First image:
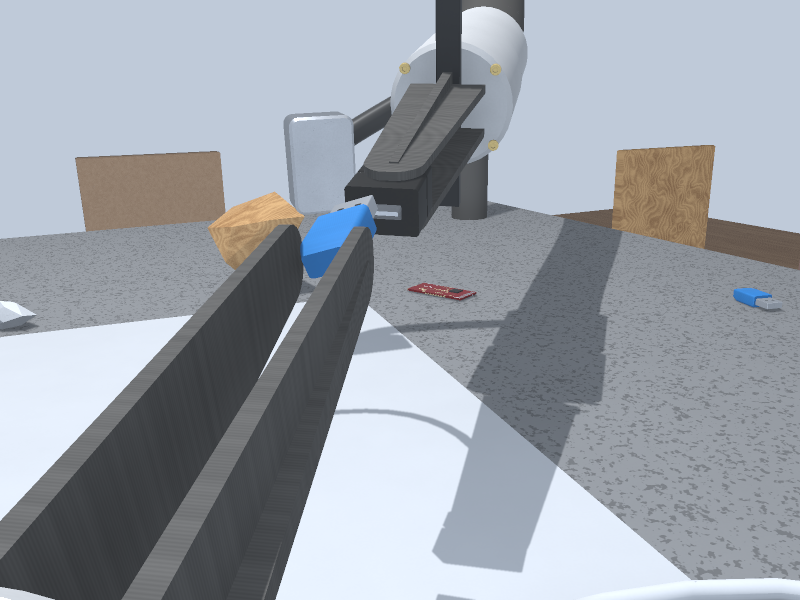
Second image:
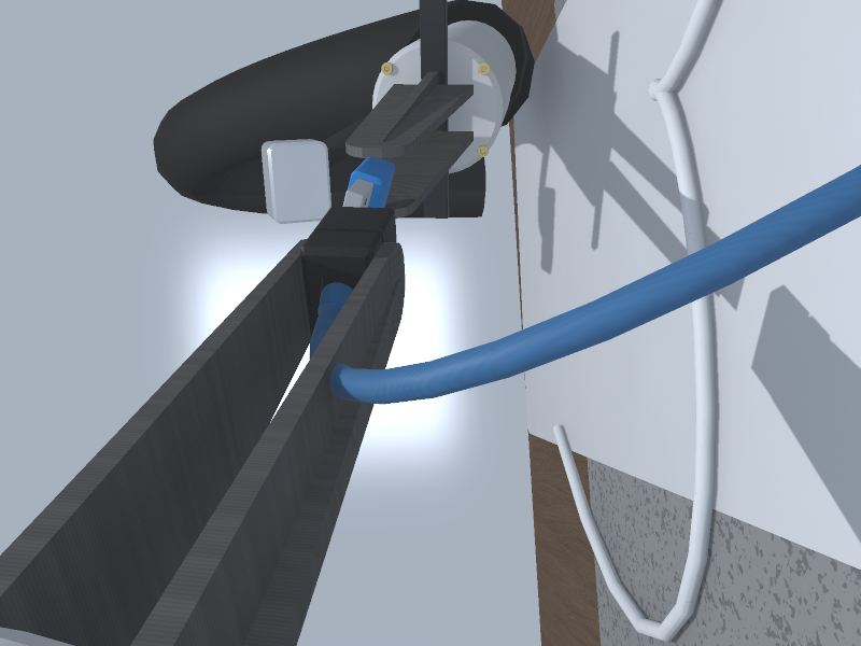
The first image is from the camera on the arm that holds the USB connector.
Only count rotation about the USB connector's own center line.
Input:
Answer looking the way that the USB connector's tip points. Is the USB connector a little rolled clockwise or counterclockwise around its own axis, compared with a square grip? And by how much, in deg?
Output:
Counterclockwise, 17 deg
